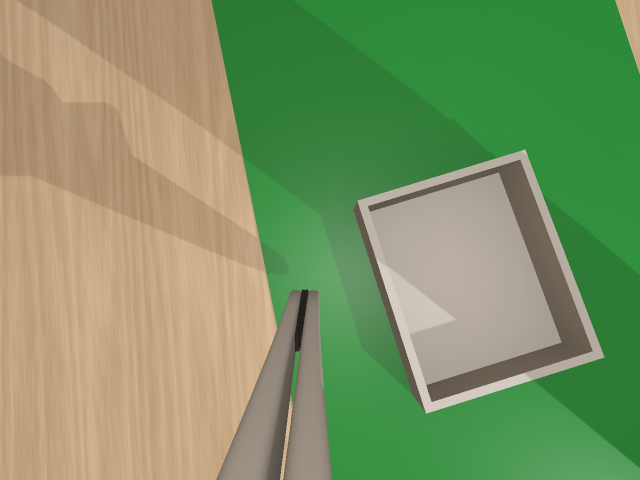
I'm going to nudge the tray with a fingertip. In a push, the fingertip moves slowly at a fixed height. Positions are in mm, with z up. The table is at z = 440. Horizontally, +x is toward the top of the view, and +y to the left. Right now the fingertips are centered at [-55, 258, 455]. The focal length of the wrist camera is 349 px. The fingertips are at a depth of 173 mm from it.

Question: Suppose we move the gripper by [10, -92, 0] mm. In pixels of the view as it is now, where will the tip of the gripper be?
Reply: [491, 274]

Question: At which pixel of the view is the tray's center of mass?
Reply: [463, 276]

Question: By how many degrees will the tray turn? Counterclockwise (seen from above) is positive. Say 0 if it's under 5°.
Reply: 0
